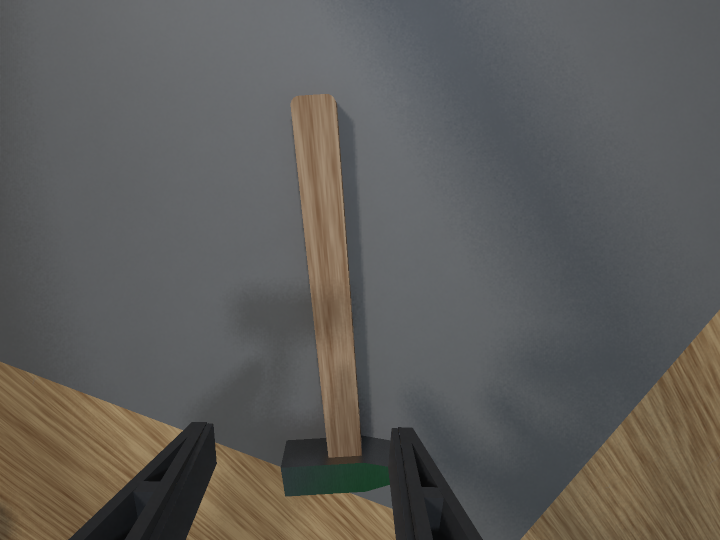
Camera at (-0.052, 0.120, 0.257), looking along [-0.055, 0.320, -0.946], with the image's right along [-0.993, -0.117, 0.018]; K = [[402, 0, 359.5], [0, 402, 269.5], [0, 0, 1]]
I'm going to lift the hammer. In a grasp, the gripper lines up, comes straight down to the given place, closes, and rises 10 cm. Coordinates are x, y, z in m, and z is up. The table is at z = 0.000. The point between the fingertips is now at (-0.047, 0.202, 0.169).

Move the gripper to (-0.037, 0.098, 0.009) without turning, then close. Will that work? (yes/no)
no

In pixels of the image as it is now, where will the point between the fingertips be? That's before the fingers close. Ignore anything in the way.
(331, 86)

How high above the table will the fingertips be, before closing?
0.009 m

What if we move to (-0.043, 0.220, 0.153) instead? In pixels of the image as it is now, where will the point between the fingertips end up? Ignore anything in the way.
(291, 451)

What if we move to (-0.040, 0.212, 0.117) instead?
(299, 368)

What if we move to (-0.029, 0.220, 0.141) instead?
(257, 425)
